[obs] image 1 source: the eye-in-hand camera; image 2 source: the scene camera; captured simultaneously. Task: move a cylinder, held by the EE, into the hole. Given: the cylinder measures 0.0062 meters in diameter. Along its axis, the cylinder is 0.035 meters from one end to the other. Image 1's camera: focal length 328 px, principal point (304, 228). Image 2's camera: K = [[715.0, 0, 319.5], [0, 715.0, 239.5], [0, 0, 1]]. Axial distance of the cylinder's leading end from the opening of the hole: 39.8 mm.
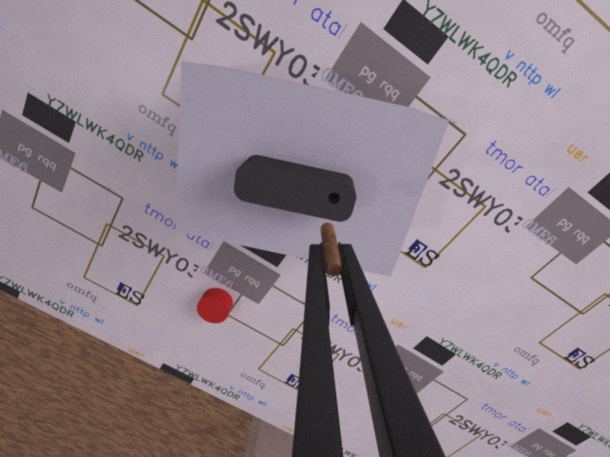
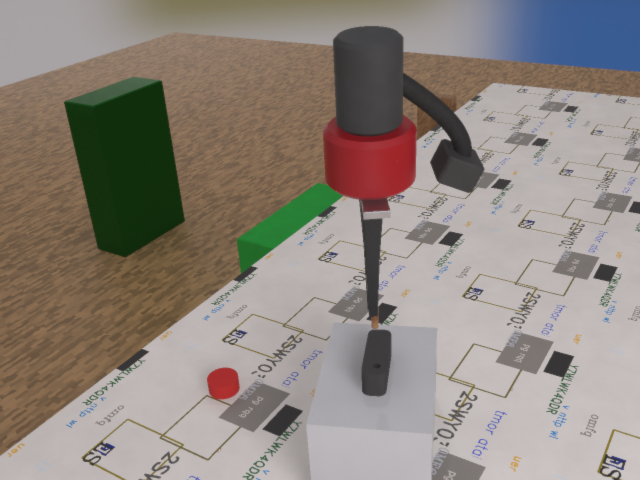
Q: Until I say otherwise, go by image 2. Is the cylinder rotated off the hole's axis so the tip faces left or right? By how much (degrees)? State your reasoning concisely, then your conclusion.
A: Tip at (374, 327)
10 mm back along its center line: (374, 318)
If it were straight, that would be at (374, 317)
The difference has a component of 0.1 px right
At about 1.16 px/mm, that's 0.1 / 1.16 = 0.1 mm
Its tail end leans asin(0.1 / 10) = 1° that way, so its tip points left
Answer: 1° left
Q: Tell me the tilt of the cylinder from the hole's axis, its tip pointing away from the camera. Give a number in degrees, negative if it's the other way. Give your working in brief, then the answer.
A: If it were straight, the cylinder would be seen about 55° from end-on
It's seen about 51° from end-on
Its tail end leans 55 - 51 = 4° toward the camera, so its tip points away from the camera
Answer: 4
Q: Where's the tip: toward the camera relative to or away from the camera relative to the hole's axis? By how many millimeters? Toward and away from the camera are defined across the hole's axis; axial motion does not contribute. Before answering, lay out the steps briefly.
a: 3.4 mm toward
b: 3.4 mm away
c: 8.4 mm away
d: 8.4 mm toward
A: Image 2: tip at (374, 327), hole at (376, 366)
Image 1: tip at (327, 228), hole at (334, 198)
Let g be the gap along the axis, d the offset away from image 2's camera, and s the offset to the right in image 2
s ≈ -0.8 mm
In image 2 it looks 33.4 mm out along the axis: 0.79 g + 0.62 d = 33.4
In image 1 it looks -3.5 mm across the axis (right is positive): -0.99 d + 0.15 s = -3.5
Solving: g = 39.6 mm, d = 3.4 mm
Answer: b
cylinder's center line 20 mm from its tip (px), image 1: (330, 249)
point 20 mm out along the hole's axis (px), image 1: (334, 211)
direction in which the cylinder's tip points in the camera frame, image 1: [-0.01, -0.41, 0.91]
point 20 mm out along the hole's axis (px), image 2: (376, 347)
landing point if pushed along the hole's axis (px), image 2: (375, 363)
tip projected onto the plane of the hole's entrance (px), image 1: (327, 199)
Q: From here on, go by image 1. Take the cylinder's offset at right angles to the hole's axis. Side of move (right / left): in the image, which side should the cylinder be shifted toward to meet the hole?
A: Right
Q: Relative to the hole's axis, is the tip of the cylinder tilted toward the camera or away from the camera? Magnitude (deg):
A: 0°
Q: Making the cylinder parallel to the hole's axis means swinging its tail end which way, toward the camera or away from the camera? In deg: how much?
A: 0°
